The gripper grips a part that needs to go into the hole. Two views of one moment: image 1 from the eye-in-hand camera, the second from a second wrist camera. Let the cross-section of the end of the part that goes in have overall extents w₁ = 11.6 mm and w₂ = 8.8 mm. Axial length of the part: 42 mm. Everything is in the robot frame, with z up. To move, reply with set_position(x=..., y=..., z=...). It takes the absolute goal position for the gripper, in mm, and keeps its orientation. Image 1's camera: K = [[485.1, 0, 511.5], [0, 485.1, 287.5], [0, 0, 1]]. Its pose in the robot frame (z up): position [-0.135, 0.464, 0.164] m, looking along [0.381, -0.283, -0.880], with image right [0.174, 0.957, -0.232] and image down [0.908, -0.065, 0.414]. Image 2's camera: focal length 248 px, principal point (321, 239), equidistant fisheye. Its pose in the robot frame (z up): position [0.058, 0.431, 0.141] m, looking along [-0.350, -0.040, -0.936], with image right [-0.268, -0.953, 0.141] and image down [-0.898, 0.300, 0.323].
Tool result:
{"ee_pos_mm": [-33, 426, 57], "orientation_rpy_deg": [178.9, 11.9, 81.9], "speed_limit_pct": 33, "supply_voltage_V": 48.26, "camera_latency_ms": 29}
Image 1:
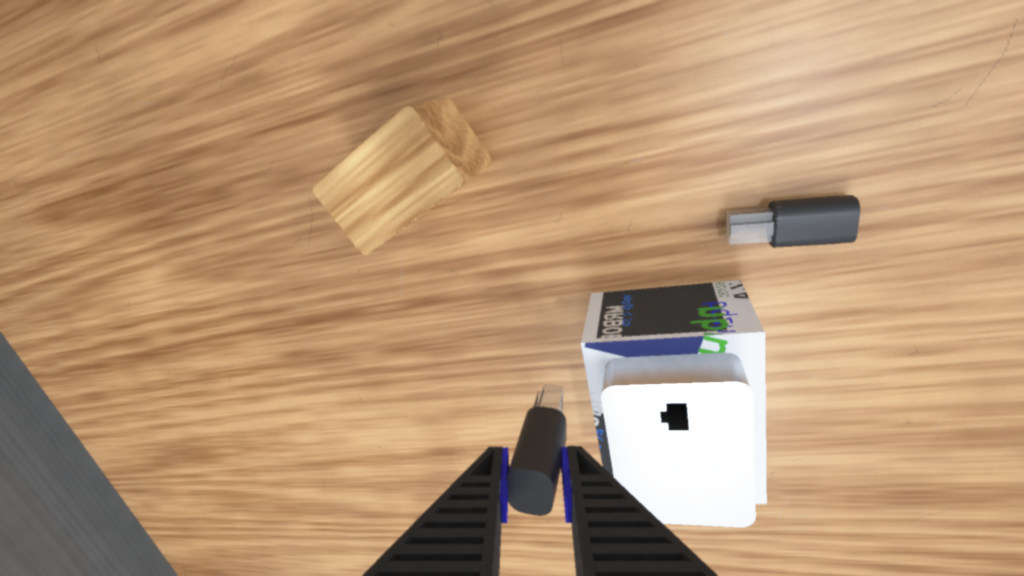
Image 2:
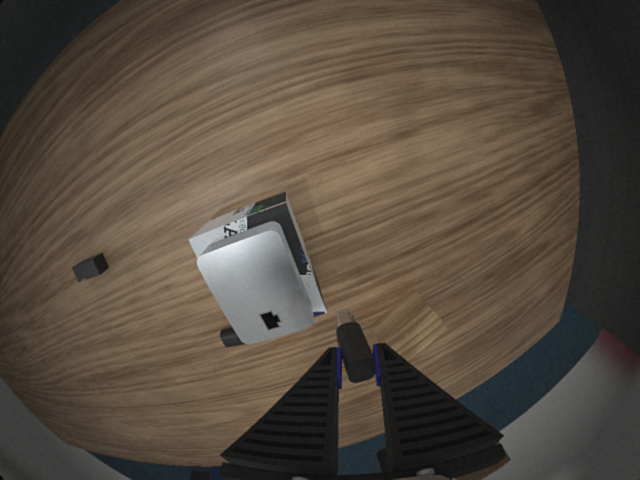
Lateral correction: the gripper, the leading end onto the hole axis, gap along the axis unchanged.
set_position(x=-23, y=467, z=57)
